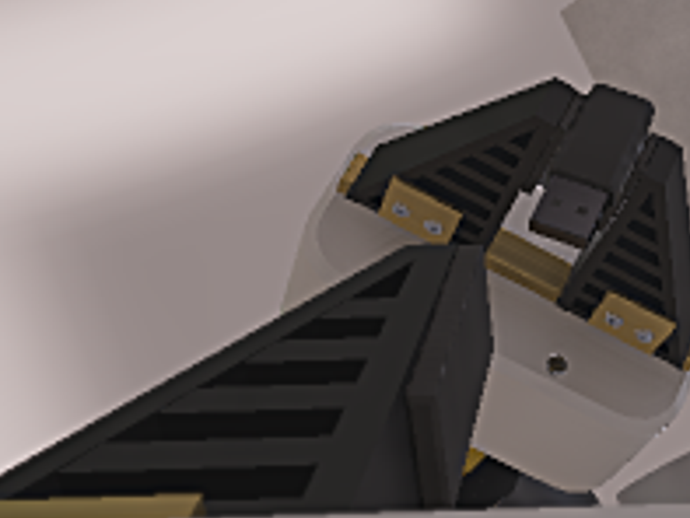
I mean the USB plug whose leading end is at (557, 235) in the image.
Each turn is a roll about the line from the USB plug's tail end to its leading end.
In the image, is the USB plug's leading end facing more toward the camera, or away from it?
Toward
